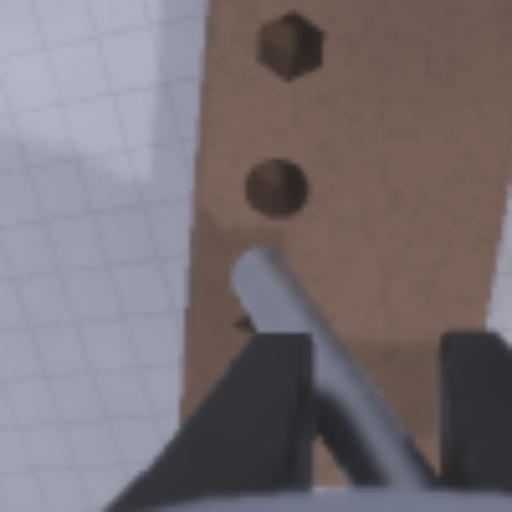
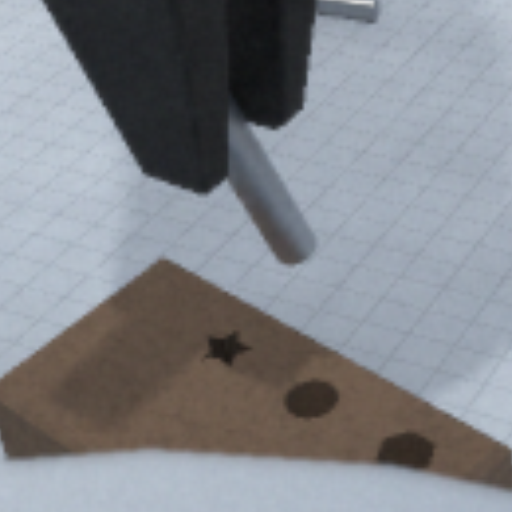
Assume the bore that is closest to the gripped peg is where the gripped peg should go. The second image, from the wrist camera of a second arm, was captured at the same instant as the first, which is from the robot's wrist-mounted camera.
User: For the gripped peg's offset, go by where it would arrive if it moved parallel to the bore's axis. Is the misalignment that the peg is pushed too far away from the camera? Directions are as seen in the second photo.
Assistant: No
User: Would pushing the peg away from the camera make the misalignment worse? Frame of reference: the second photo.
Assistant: No
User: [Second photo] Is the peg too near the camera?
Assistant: Yes
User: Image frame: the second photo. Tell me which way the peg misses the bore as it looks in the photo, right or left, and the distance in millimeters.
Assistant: Right, 2.0 millimeters
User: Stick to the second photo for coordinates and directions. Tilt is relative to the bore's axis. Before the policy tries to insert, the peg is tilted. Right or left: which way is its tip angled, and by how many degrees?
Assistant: Right, 13.0 degrees
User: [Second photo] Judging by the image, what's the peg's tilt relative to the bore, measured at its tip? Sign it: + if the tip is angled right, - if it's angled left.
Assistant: 13.0°
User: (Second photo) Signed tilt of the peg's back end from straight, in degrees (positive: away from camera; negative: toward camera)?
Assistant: -13.9°
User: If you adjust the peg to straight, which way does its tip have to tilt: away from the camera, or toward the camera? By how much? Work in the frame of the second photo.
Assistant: Toward the camera, 13.9 degrees
